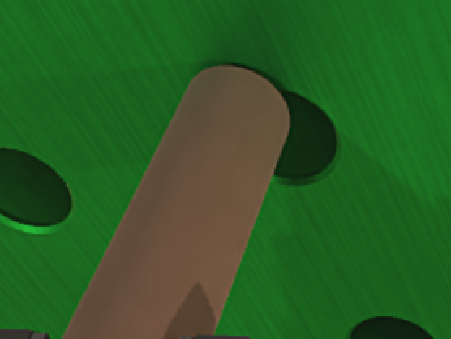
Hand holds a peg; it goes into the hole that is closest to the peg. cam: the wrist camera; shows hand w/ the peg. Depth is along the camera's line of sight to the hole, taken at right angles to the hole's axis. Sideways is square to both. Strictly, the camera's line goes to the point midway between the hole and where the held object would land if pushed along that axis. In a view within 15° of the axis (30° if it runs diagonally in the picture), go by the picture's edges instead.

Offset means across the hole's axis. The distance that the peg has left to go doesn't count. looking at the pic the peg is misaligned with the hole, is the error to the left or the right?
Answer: to the left
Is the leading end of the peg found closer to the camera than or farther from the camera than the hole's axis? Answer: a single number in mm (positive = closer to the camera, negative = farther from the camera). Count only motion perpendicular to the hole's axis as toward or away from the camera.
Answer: +3
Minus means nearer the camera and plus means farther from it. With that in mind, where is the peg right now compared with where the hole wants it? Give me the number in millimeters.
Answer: -3 mm
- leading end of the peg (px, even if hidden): [240, 105]
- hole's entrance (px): [283, 139]
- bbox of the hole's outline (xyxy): [229, 92, 336, 182]
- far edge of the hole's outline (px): [267, 176]
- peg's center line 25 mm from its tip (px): [203, 192]
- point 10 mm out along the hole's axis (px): [270, 172]
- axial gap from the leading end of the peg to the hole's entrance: 0 mm
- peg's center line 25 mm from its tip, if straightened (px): [203, 192]
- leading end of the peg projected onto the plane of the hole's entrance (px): [240, 105]
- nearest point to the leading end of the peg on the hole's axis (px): [282, 139]
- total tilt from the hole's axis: 0.0°
